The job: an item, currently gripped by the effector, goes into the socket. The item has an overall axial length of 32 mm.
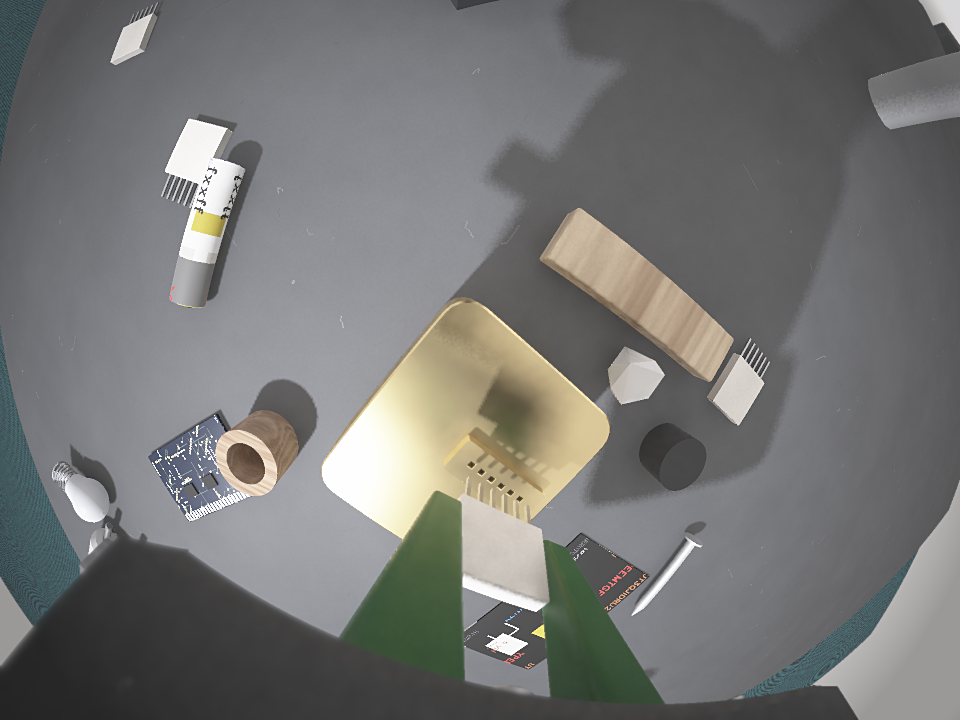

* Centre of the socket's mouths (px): (496, 483)
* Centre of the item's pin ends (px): (498, 492)
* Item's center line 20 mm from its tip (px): (498, 550)
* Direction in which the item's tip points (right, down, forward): [0.04, -0.34, 0.94]
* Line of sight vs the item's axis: 40°
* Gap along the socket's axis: 5 mm
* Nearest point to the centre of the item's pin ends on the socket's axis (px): (498, 492)
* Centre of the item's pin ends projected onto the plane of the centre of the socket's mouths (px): (496, 483)
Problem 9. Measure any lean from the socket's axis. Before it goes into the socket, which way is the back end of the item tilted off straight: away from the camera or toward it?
The back end is tilted 7° away from the camera.
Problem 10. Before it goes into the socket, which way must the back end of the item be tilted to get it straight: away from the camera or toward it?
The back end must be tilted 7° toward the camera.
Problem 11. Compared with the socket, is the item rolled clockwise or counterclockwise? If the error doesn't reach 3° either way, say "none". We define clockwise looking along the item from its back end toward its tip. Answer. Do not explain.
Counterclockwise
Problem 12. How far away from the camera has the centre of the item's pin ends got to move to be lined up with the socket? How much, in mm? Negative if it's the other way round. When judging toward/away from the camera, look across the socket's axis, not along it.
0
